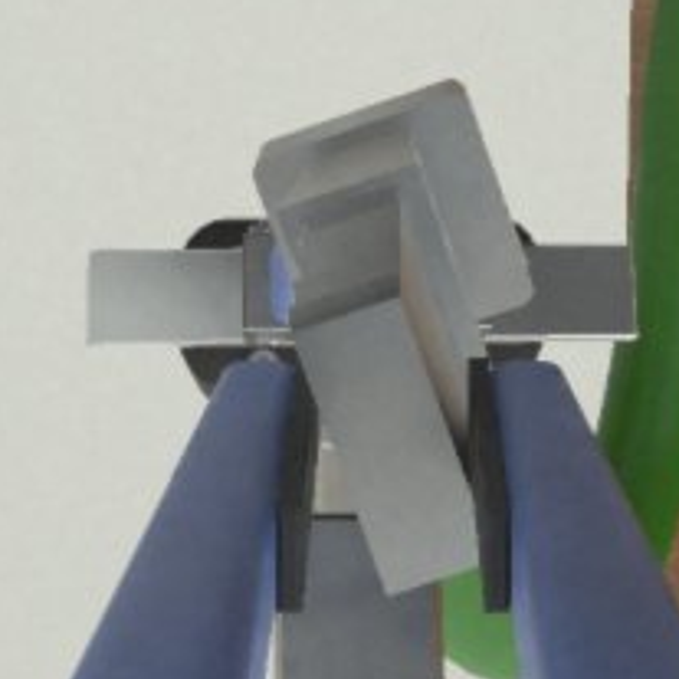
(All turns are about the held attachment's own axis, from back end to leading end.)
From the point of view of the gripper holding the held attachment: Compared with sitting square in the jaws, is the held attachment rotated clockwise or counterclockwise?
Counterclockwise
